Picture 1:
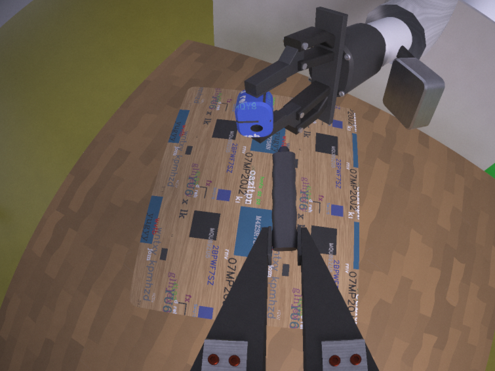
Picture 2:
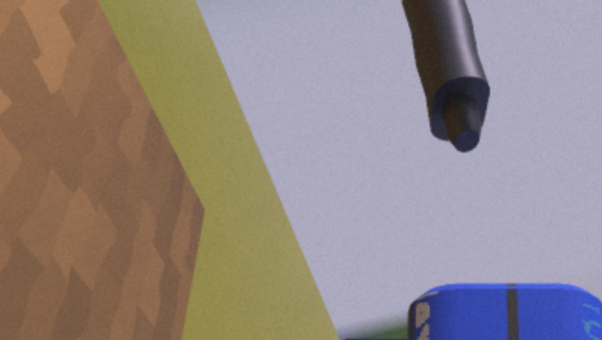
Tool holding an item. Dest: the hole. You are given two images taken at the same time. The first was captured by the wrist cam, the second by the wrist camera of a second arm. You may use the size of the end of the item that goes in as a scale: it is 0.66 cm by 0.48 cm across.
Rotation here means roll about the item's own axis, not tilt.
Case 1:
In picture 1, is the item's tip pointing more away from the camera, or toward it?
away

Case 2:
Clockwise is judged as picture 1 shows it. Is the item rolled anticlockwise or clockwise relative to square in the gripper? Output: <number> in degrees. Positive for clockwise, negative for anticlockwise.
-5.9

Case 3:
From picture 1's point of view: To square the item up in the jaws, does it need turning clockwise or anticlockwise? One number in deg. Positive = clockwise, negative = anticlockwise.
5.9
